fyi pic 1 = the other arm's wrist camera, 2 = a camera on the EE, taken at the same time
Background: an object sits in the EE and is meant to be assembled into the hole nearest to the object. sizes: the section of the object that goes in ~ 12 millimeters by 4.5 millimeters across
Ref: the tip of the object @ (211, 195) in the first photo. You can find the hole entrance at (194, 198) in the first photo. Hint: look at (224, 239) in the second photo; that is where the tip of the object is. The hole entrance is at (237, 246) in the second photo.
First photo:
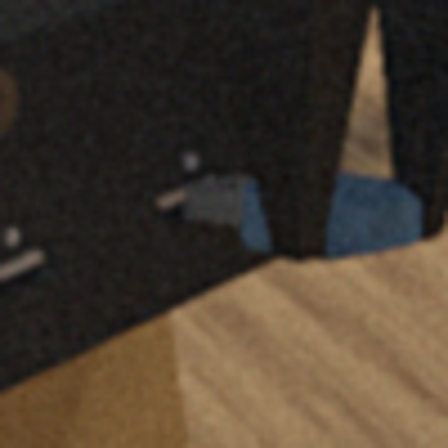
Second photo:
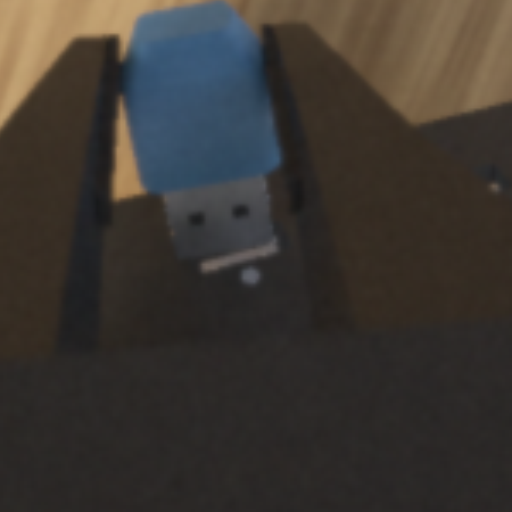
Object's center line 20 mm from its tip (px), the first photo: (328, 214)
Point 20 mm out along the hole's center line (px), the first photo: (301, 223)
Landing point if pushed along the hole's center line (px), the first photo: (202, 193)
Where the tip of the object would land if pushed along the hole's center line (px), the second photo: (225, 251)
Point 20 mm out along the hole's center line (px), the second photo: (226, 107)
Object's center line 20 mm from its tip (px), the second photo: (198, 103)
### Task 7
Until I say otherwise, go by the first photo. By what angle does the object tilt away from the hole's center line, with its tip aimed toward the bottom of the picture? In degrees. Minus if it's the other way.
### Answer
+3
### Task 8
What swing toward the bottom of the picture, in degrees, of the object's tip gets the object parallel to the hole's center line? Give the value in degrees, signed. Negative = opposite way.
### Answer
-3
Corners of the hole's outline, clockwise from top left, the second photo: (182, 245), (279, 219), (293, 247), (193, 275)
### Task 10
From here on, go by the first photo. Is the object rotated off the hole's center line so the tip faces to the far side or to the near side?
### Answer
Near side
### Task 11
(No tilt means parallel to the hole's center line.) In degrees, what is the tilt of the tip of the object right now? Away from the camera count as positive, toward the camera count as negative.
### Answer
-4°
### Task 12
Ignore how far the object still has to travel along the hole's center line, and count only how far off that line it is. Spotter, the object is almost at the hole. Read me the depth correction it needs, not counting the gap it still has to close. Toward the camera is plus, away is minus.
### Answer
+1.3 mm
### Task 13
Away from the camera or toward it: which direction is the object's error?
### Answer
Away from the camera.
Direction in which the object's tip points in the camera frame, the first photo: [-0.87, -0.12, 0.49]
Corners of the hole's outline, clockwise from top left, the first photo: (157, 195), (225, 166), (230, 201), (162, 231)
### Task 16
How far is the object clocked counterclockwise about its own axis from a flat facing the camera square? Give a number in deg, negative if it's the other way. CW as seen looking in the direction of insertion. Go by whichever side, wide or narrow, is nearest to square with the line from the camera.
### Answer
+13
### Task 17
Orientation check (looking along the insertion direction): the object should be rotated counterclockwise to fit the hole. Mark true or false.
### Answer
True
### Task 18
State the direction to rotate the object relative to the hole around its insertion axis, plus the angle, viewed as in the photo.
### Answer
counterclockwise, 12°
